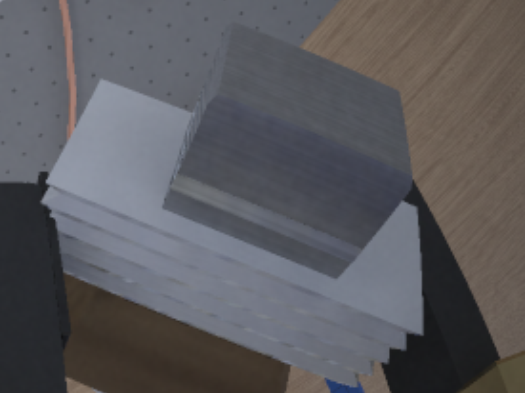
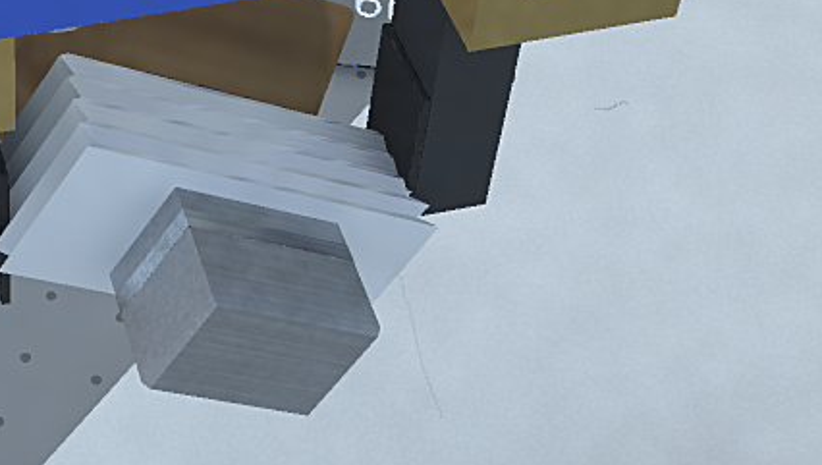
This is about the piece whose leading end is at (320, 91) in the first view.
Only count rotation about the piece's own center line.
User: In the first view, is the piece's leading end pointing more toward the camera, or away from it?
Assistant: toward
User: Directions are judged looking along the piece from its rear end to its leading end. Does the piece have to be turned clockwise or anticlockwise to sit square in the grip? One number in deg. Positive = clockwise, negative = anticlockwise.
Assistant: 29
